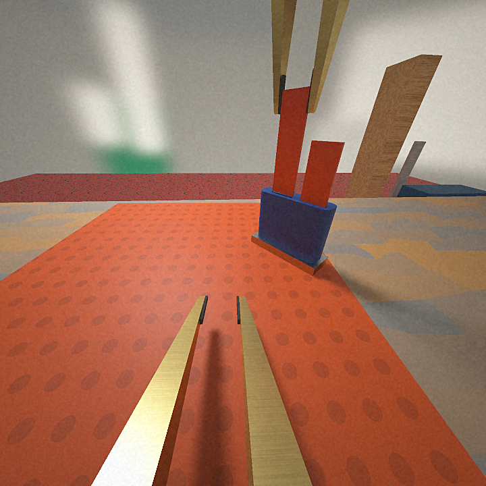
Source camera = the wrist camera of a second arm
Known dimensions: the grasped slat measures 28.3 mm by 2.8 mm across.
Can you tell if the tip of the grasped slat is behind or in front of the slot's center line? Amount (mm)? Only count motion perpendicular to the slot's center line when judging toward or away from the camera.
Can't tell exactly from this view: probably between 11.0 mm in front and 6.0 mm behind. I'd look again from closer, or from another side.
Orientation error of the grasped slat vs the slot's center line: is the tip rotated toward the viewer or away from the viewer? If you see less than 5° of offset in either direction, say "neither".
neither
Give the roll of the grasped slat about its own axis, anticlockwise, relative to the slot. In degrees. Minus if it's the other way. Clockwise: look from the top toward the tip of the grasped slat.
0
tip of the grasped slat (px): [282, 193]
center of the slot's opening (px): [282, 194]
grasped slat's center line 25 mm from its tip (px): [285, 170]
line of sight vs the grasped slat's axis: 73°
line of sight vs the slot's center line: 73°
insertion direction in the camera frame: [-0.01, 0.84, 0.55]
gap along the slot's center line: 1.1 mm
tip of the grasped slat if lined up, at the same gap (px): [282, 193]
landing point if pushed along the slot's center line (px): [282, 194]
